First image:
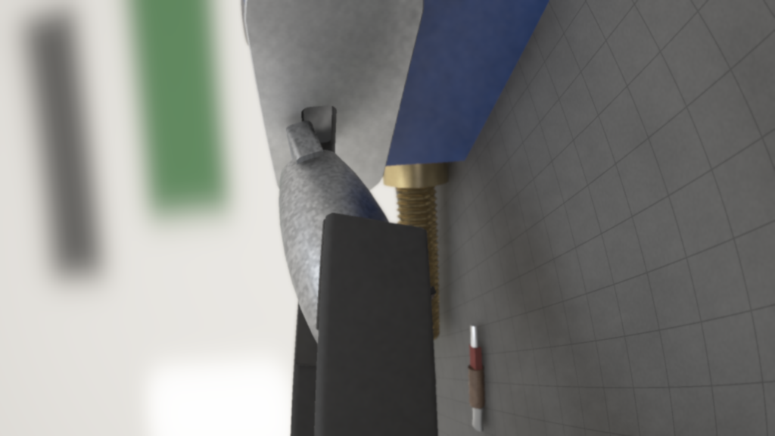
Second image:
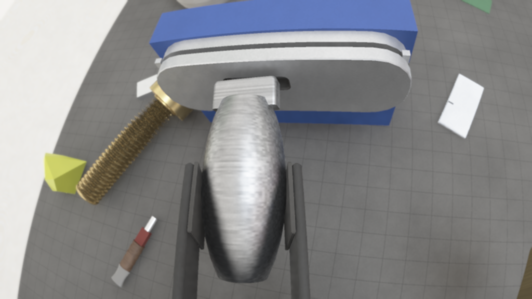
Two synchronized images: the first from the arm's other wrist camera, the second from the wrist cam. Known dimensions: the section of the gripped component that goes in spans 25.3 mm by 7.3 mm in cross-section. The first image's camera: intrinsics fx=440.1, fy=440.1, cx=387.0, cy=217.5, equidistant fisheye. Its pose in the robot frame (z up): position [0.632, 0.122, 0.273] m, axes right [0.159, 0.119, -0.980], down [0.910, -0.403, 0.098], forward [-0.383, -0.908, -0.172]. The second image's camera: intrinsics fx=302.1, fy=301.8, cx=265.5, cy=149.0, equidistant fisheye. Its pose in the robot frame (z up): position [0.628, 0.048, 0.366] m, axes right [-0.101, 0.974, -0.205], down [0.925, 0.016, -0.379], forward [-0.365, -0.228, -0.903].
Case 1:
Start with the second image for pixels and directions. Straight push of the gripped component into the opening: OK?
No. Swing the gripped component's tail end 8 degrees left and 11 degrees toward the camera, pivoting on its tip. Twist it 2 degrees clockwise, as seen from its tail end. Shift the gripped component 0.0040 m right and 0.0042 m away from the camera. Then slide it straight in.

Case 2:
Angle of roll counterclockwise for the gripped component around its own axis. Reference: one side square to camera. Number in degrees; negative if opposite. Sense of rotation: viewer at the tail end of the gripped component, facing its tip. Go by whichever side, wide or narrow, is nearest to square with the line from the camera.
19

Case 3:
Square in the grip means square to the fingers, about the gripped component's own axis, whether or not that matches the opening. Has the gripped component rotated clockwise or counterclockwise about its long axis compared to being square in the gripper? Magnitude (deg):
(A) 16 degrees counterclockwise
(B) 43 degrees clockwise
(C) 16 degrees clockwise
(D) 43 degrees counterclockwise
A

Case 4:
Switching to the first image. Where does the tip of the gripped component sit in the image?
x=301, y=148

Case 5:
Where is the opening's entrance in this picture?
x=319, y=134

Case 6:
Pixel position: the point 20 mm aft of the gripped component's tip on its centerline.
x=323, y=205

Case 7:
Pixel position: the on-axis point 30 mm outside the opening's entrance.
x=329, y=232

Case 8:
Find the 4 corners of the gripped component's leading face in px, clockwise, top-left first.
x=285, y=126, x=310, y=119, x=316, y=166, x=294, y=173

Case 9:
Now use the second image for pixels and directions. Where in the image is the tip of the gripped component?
x=246, y=81

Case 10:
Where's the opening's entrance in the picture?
x=256, y=84

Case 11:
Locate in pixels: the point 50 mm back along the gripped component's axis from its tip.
x=243, y=213

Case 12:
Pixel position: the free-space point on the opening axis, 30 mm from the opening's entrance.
x=245, y=152

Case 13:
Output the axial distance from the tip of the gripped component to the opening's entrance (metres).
0.0025 m

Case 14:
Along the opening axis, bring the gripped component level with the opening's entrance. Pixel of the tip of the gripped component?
x=247, y=76

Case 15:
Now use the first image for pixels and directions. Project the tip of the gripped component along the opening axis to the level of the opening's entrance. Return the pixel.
x=301, y=140

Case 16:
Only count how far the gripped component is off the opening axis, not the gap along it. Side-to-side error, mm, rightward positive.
-5.4 mm

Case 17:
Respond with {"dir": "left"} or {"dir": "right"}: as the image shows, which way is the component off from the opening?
{"dir": "left"}
